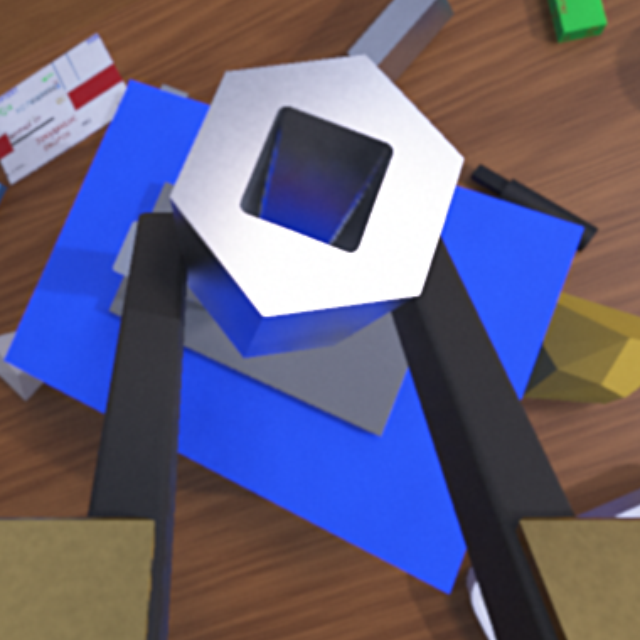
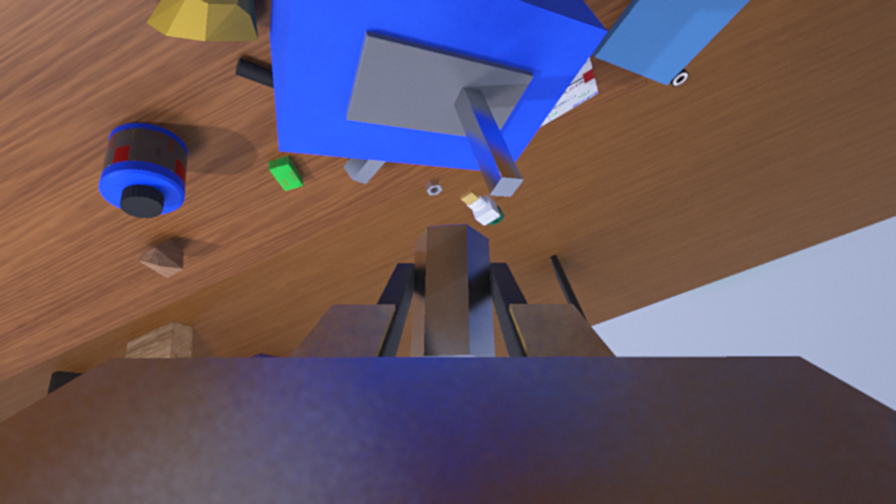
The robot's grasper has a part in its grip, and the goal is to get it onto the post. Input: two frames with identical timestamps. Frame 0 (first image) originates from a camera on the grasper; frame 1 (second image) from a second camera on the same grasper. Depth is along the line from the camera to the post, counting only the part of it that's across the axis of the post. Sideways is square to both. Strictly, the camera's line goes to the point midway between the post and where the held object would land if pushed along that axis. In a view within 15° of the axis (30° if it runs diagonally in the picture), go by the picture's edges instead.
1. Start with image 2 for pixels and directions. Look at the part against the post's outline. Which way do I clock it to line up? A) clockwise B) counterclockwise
A

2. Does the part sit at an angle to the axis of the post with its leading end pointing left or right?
Right

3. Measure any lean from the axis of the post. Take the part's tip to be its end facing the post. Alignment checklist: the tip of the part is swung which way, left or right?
right

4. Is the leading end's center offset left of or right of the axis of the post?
Left

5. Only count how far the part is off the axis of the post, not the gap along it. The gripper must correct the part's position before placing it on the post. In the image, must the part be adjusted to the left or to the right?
To the right

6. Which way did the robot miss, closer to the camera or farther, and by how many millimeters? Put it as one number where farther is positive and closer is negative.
-19.1 mm

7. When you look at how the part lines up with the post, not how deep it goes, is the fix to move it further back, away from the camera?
Yes

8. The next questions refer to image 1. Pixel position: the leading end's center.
[276, 275]

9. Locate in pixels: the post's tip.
[145, 254]

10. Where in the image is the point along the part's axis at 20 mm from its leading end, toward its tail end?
[287, 247]

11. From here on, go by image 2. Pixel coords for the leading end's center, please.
[451, 240]

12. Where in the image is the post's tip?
[506, 187]

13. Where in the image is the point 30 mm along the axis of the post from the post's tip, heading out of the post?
[528, 238]

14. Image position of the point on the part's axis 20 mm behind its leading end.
[451, 285]

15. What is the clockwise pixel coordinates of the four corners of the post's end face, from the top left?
[502, 177], [524, 179], [510, 196], [489, 195]

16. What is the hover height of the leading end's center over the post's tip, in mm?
27.8

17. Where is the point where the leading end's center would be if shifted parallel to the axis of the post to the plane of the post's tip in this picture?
[435, 189]

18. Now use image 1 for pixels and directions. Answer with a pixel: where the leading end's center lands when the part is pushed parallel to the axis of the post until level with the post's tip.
[299, 293]

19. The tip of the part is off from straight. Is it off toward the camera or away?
away

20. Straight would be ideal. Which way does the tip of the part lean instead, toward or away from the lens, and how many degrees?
Away from the lens, 12°

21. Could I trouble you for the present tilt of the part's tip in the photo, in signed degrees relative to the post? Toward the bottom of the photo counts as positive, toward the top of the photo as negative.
+11°

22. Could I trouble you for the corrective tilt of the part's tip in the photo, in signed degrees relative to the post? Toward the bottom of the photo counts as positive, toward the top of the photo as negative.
-11°
